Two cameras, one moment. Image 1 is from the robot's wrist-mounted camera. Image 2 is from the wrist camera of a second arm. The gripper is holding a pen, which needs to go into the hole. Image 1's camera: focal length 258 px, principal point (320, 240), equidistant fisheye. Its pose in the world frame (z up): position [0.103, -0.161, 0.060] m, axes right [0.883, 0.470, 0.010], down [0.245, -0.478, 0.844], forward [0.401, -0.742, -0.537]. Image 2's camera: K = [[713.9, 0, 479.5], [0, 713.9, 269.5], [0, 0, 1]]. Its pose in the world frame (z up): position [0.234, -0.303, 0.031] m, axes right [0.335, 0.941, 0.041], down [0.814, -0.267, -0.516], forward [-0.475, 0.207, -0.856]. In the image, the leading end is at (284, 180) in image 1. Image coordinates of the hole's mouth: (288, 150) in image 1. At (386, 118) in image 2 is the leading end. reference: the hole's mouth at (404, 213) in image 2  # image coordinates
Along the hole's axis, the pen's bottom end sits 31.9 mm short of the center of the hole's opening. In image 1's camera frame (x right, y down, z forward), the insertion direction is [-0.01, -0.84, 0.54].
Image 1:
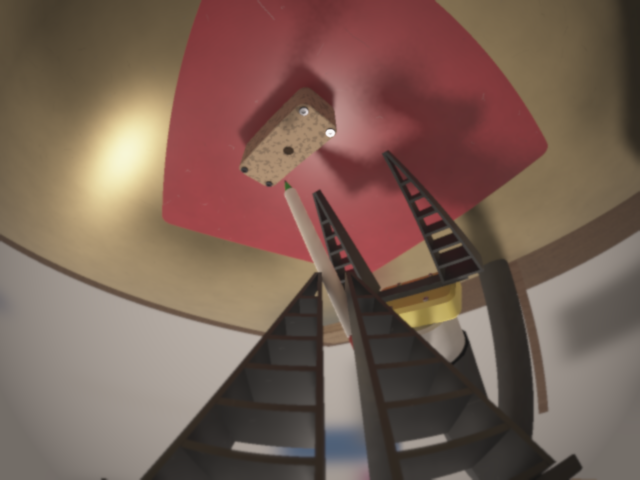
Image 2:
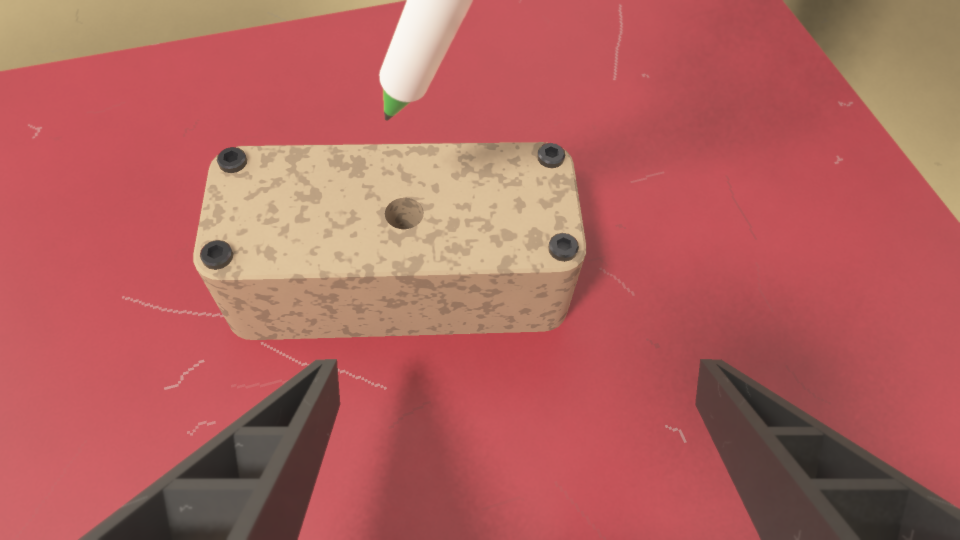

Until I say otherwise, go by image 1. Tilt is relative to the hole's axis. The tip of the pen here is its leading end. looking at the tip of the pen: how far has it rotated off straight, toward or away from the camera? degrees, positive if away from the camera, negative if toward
+6.9°

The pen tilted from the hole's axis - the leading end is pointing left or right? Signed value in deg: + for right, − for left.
-20.0

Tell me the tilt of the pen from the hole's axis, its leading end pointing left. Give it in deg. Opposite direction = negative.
20.0

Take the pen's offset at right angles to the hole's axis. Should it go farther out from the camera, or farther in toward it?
Farther in toward the camera, 2.1 mm.

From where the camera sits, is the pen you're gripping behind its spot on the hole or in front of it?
Behind

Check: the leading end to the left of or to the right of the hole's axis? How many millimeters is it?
0.0 mm
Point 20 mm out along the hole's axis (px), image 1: (286, 167)
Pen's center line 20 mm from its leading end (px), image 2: (413, 58)
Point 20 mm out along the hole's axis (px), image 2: (399, 155)
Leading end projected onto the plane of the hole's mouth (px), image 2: (396, 217)
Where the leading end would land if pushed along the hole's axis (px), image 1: (288, 152)
